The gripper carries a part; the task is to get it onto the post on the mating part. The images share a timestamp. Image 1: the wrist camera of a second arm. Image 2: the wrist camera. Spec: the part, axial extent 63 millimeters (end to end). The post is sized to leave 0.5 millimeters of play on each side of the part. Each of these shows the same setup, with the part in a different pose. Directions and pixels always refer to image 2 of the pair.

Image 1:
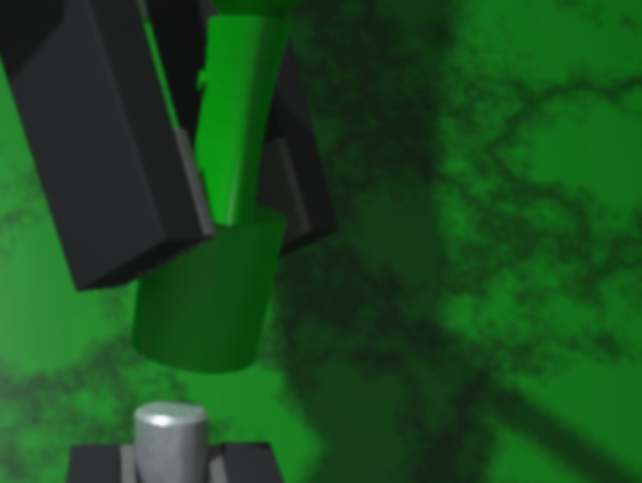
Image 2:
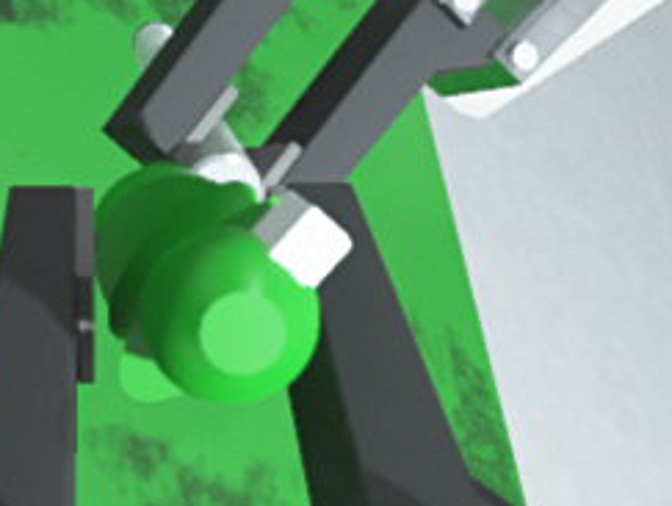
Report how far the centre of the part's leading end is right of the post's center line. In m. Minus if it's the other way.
-0.0107
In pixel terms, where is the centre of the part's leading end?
[162, 237]
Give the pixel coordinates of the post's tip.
[222, 193]
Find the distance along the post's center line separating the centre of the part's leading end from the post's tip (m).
0.0079

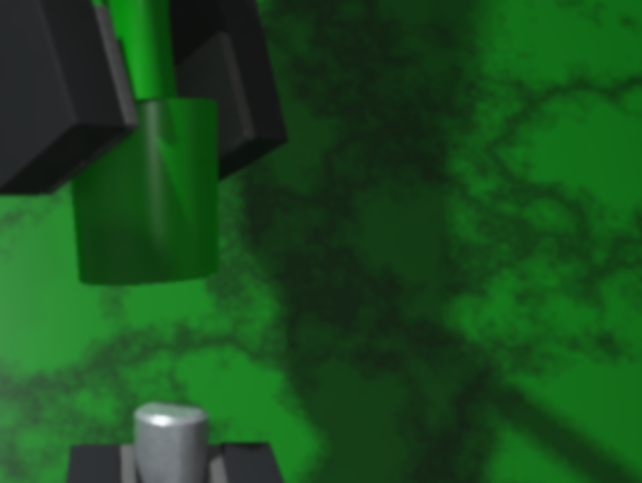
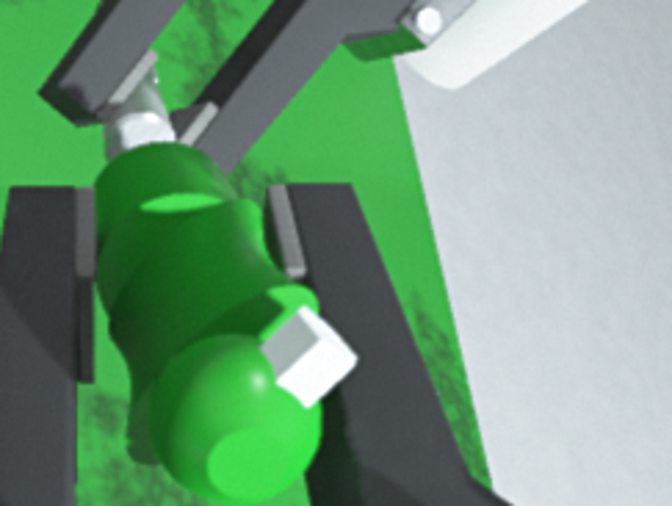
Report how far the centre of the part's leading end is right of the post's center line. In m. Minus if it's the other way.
0.0012
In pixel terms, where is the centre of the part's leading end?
[159, 210]
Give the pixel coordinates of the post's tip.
[139, 149]
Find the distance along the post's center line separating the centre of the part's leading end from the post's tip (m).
0.0210

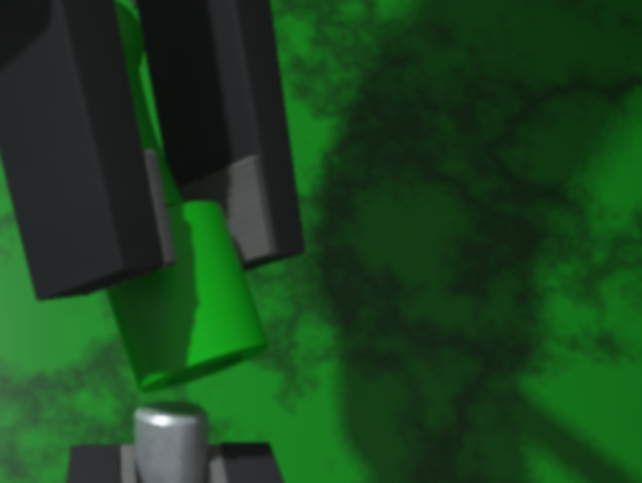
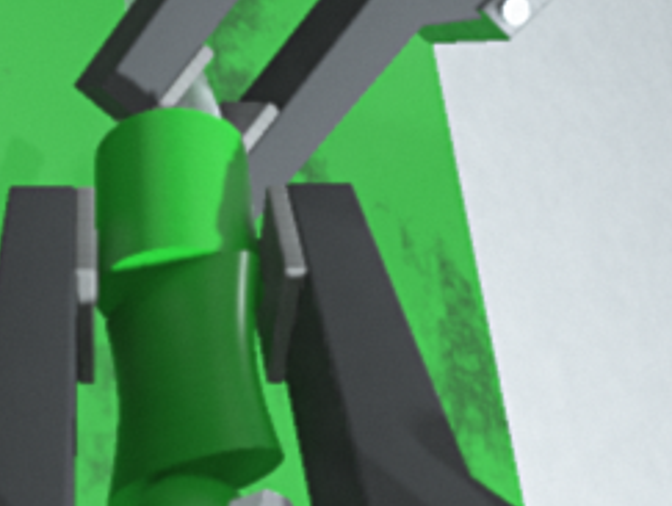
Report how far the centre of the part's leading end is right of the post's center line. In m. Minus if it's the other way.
-0.0033
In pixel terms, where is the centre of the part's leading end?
[169, 159]
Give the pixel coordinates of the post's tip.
[194, 163]
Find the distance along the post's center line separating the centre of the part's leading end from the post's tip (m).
0.0061
